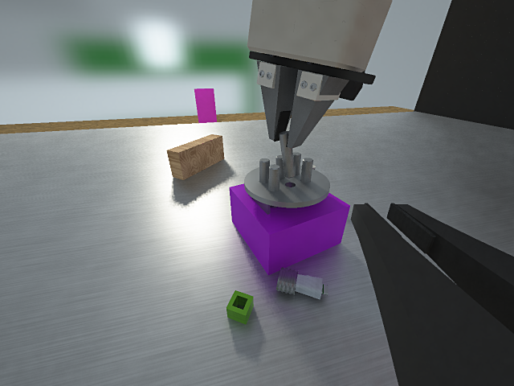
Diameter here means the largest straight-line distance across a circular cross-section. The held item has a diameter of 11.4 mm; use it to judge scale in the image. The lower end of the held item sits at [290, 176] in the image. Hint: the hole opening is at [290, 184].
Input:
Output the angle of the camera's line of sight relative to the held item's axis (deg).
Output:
67°

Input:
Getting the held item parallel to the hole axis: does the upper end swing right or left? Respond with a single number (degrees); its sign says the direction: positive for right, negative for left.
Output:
11

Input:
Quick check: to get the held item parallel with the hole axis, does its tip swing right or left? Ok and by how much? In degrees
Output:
Left, 11°

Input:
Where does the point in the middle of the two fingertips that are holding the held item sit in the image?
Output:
[284, 143]

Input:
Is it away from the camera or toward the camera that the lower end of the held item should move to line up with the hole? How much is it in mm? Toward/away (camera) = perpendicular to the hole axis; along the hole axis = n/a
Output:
Unclear from this view: probably between 3 mm toward and 8 mm away. I'd look again from closer, or from another side.

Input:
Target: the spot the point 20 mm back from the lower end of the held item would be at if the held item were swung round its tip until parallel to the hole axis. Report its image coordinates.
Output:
[291, 158]

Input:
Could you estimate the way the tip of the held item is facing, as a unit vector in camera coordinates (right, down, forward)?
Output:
[0.19, 0.88, 0.44]

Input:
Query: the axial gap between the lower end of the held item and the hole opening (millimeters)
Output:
11 mm

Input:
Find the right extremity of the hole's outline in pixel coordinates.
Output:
[295, 185]

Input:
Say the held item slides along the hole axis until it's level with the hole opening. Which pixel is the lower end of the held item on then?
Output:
[289, 185]

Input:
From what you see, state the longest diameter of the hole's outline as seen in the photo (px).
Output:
11 px

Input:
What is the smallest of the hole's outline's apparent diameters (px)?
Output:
5 px

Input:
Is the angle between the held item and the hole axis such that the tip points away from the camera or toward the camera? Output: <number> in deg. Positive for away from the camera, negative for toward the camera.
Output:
-1

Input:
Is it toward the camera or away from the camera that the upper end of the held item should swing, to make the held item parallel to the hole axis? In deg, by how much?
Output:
Toward, 1°
